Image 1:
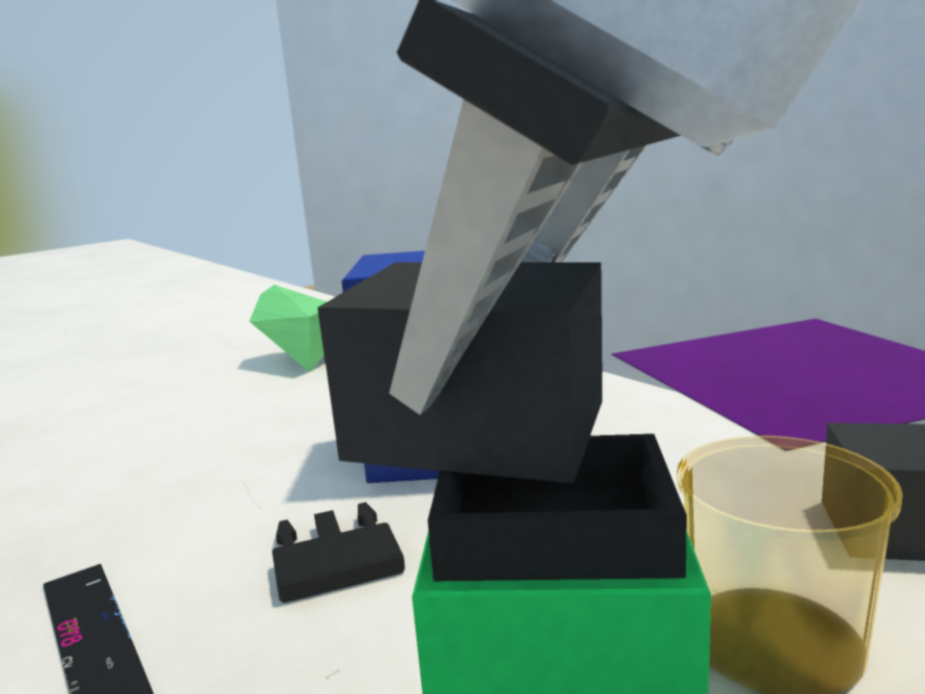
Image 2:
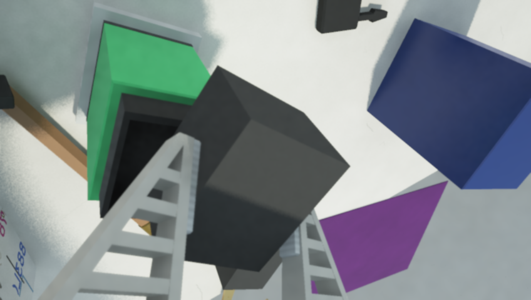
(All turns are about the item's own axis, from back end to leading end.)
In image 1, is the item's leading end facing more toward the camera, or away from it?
away
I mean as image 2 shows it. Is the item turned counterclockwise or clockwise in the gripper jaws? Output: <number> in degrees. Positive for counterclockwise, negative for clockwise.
3
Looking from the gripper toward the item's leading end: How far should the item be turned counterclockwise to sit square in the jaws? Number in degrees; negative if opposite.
-3
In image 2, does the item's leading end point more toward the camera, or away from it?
away
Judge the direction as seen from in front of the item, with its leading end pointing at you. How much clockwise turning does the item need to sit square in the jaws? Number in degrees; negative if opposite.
-3
